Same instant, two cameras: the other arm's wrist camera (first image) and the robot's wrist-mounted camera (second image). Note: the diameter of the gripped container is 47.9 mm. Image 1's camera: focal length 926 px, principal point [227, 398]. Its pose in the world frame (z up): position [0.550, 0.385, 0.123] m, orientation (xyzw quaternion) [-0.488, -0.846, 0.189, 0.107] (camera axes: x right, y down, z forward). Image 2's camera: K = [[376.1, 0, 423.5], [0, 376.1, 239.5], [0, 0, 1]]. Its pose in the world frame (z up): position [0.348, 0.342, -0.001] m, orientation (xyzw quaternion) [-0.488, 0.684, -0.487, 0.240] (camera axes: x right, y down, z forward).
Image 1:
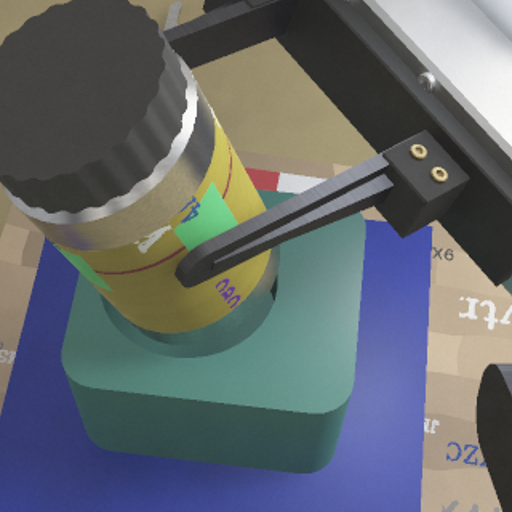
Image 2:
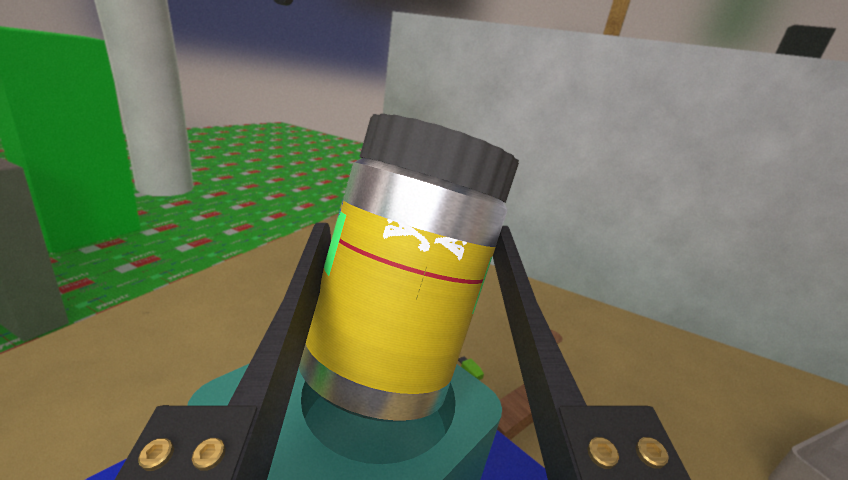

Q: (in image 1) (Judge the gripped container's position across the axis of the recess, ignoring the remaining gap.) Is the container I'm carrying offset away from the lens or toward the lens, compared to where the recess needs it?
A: It's offset toward the lens.
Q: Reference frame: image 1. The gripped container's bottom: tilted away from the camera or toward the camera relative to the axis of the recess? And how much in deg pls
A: 1 deg away
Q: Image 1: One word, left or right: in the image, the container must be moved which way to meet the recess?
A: left
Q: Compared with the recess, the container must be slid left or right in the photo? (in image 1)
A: Left
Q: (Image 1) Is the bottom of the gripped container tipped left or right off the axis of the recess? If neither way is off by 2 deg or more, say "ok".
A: right
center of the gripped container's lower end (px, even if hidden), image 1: [199, 268]
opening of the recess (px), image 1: [188, 278]
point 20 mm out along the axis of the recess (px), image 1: [185, 237]
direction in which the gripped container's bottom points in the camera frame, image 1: [0.33, 0.36, 0.87]
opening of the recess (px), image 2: [380, 391]
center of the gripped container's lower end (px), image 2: [372, 377]
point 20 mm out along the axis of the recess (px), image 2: [387, 344]
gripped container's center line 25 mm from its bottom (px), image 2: [394, 305]
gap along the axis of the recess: 7.4 mm
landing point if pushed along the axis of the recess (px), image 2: [370, 394]
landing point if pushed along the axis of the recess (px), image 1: [199, 283]
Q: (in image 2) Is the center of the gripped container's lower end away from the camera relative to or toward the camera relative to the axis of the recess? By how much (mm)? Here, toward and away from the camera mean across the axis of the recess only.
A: 1.7 mm toward
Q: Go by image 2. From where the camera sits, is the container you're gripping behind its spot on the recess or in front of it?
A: In front
